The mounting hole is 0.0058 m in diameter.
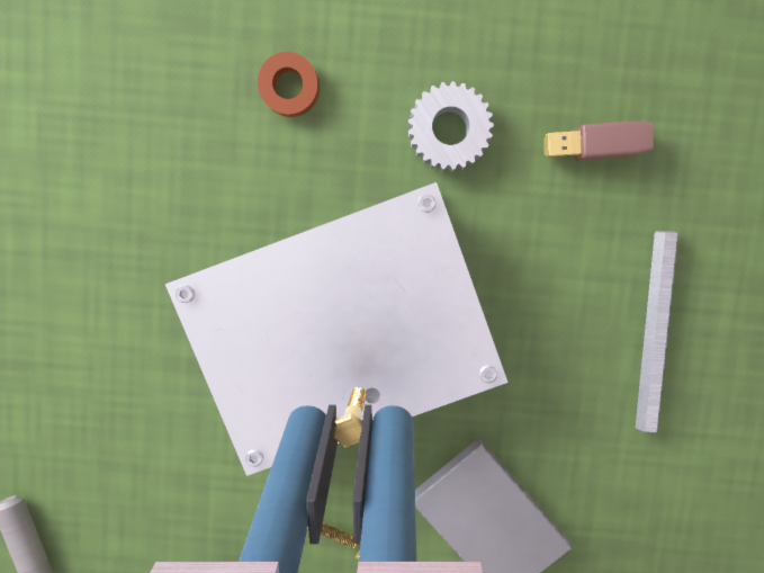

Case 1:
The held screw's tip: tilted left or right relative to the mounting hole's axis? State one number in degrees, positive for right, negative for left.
0.0

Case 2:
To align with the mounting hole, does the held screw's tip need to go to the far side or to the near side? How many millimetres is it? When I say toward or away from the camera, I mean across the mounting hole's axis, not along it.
3.0 mm to the far side

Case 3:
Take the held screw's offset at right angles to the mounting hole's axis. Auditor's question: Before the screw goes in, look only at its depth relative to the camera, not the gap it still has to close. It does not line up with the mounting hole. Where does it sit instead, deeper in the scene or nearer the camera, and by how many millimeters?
Nearer the camera, 3.0 mm
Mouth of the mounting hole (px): (372, 395)
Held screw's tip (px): (358, 394)
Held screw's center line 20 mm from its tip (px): (353, 413)
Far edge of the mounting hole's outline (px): (370, 403)
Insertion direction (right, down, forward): [0.00, -0.13, 0.99]
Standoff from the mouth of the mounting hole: 11.2 mm
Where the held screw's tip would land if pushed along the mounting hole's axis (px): (361, 384)
